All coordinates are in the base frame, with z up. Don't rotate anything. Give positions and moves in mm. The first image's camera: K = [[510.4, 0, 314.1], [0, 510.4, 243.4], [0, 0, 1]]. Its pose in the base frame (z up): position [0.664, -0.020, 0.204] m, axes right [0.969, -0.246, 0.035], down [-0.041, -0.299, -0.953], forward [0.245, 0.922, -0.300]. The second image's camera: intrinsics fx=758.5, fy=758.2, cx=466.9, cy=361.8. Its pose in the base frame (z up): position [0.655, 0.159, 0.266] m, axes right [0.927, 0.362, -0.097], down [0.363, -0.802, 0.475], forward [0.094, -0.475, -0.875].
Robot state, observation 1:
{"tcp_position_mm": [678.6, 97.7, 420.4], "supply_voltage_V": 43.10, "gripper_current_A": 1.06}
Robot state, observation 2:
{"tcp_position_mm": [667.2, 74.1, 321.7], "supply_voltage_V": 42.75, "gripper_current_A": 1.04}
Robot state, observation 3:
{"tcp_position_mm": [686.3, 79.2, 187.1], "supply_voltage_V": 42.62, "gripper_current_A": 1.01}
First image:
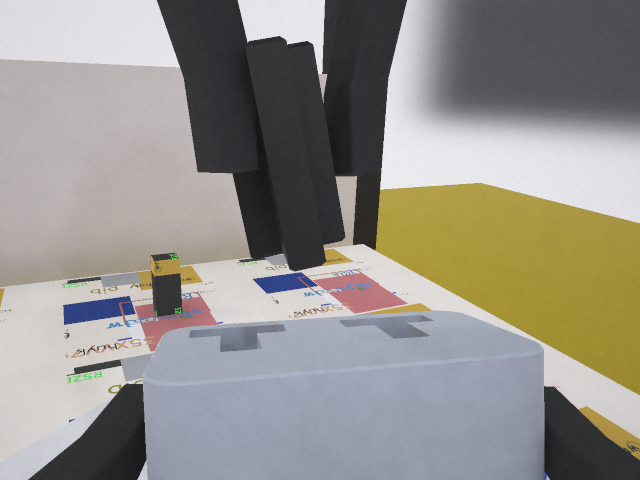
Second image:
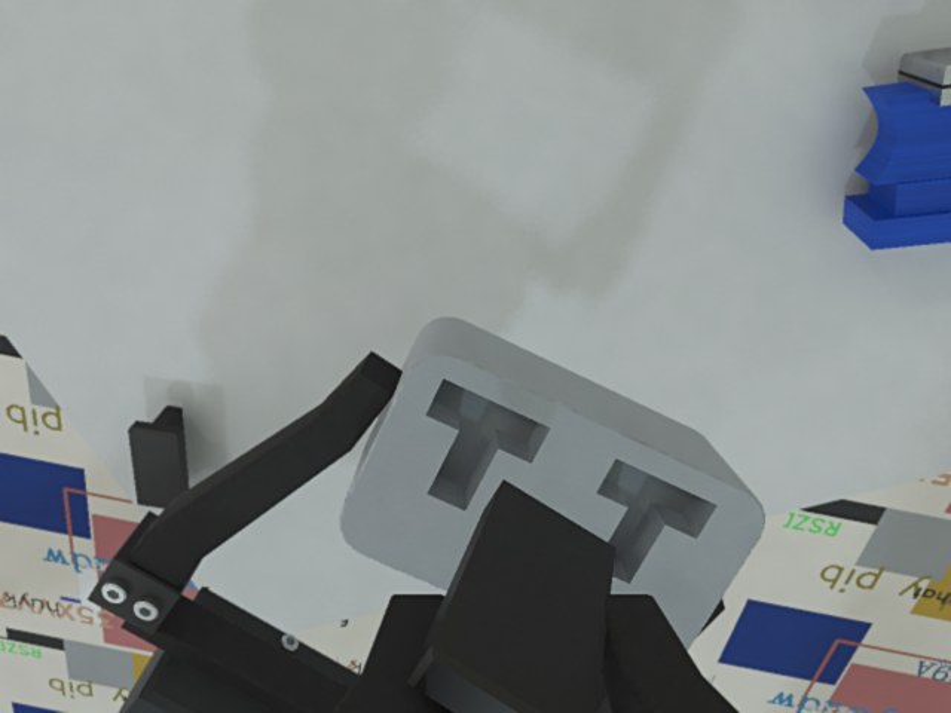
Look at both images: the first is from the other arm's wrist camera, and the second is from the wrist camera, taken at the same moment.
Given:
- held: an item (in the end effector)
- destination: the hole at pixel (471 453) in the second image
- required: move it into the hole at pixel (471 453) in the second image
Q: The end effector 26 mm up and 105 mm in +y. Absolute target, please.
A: [686.3, 184.2, 213.1]

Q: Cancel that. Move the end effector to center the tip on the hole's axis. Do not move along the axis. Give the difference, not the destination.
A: [-12.8, 6.3, -1.7]
